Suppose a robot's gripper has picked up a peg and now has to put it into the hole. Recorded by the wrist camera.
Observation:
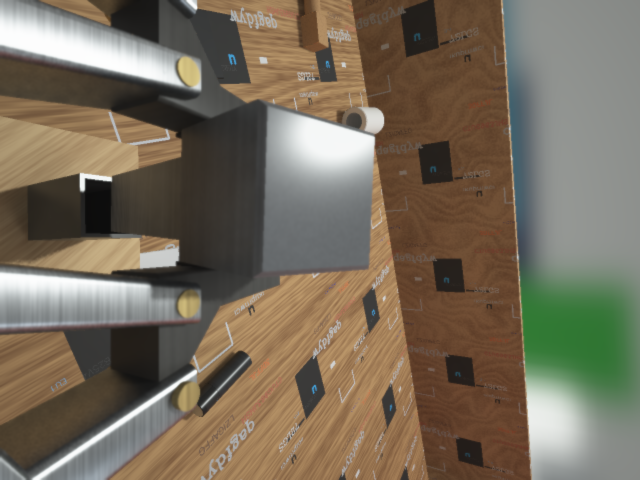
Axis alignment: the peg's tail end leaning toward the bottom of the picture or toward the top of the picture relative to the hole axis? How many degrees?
Down, 1°

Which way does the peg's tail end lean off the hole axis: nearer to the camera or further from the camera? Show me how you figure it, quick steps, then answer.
Tip at x=140, y=205
50 mm back along its center line: x=205, y=202
If it were straight, that would be at x=247, y=192
The difference has a component of 38.1 px nearer to the camera
At about 2.79 px/mm, that's 38.1 / 2.79 = 13.7 mm
Its tail end leans asin(13.7 / 50) = 16° that way, so its tip points further from the camera
=> Nearer
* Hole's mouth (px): x=112, y=207
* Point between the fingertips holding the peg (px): x=259, y=205
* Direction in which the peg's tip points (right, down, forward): [-0.67, -0.05, 0.74]
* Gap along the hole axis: 17.4 mm
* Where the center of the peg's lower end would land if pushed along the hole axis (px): x=112, y=208
